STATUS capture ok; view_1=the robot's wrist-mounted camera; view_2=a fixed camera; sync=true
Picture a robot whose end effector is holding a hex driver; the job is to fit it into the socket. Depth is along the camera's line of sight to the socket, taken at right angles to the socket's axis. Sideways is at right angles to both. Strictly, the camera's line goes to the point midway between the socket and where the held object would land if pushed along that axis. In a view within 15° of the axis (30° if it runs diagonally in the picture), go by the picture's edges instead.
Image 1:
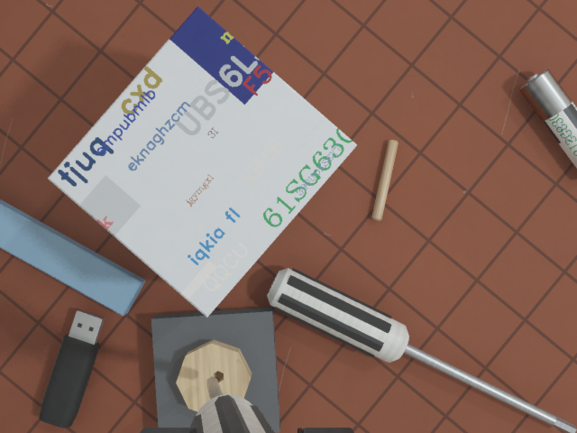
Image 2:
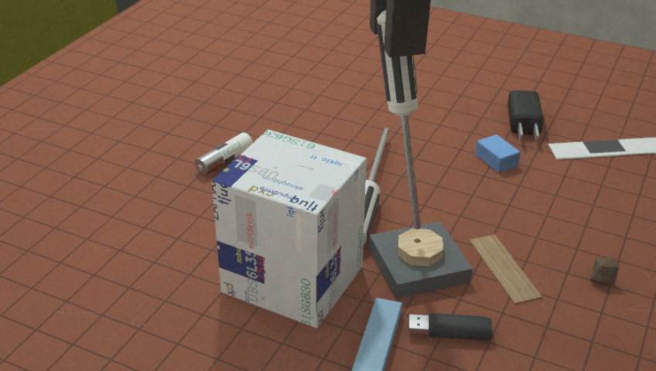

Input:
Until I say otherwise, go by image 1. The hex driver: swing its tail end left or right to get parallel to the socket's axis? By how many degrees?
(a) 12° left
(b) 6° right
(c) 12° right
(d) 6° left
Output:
d
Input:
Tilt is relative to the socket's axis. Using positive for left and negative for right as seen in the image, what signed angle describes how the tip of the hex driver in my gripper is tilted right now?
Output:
6°
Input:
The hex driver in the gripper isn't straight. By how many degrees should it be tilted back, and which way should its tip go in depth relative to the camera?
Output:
10°, tip toward the camera
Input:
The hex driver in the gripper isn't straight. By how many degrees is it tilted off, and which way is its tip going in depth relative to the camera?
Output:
10°, tip away from the camera
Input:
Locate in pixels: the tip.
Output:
[211, 382]
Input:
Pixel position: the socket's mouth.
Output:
[218, 376]
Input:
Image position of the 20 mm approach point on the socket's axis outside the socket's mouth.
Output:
[212, 390]
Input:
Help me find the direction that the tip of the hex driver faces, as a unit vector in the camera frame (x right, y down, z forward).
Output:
[-0.17, 0.12, 0.98]
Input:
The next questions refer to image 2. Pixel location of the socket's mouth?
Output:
[417, 240]
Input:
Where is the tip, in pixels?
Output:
[417, 228]
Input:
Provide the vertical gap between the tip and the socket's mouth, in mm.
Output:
12 mm
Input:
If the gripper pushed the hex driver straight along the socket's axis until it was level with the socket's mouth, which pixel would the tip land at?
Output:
[416, 242]
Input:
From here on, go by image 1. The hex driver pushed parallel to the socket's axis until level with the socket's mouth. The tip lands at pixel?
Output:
[215, 374]
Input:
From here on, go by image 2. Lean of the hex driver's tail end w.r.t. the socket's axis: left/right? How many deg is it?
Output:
Left, 10°
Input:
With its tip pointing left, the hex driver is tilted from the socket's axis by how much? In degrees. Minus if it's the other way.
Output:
-10
